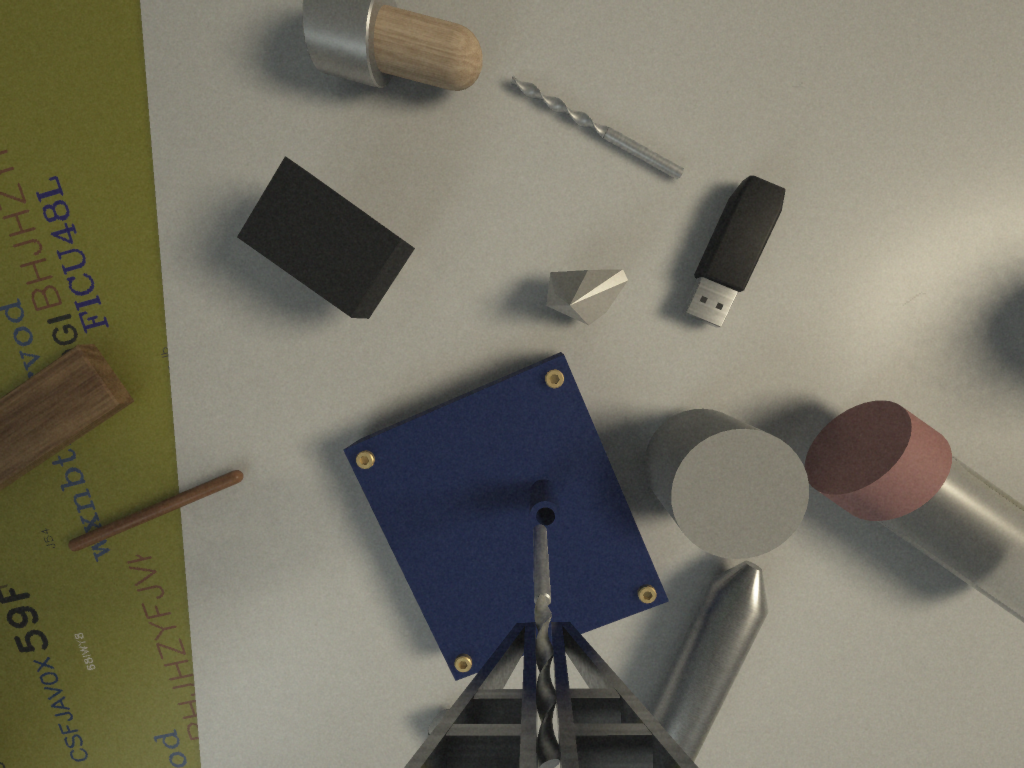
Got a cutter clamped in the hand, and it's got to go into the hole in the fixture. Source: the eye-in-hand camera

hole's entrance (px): (545, 516)
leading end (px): (539, 529)
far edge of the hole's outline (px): (546, 525)
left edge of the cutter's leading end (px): (533, 529)
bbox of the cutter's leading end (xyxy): [533, 523, 546, 535]
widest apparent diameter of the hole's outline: 19 px
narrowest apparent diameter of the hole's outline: 18 px
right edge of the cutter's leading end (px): (546, 529)
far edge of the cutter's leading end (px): (540, 535)
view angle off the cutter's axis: 32 degrees
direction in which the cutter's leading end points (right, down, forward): [0.04, -0.26, 0.97]
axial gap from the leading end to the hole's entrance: 3.4 mm
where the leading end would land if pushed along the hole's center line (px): (539, 524)
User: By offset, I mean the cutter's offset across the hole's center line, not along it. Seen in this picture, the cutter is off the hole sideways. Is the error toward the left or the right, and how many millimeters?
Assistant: Toward the left, 1.7 mm
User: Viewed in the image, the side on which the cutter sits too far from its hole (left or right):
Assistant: Left
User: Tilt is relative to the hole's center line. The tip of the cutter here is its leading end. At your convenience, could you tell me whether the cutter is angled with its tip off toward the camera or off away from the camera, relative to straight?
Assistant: Toward
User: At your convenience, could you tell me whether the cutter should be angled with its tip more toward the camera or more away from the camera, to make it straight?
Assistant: Away
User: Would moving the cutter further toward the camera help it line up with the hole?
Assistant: Yes
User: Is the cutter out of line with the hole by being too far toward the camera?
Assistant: No
